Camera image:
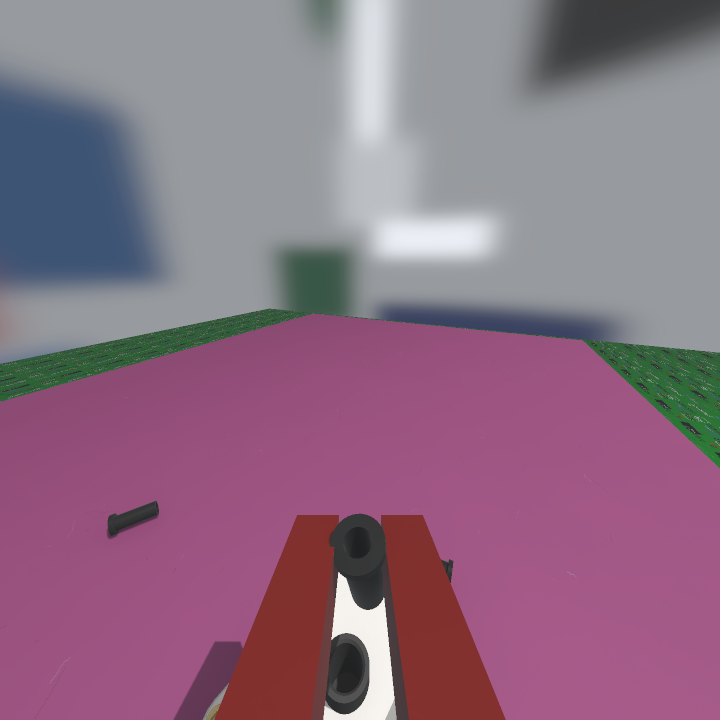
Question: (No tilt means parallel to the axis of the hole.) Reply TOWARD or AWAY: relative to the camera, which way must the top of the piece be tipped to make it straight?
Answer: AWAY

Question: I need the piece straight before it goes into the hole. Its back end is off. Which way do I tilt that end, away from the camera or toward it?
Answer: Away from the camera.

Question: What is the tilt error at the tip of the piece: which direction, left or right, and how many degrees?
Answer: Right, 7°

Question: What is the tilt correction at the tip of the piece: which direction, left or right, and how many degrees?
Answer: Left, 7°

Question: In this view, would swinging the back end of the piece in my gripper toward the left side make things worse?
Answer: Yes

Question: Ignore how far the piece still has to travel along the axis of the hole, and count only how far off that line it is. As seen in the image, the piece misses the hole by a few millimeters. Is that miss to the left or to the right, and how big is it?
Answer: To the right, 6.3 mm

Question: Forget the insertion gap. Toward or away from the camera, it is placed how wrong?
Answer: Too much toward the camera
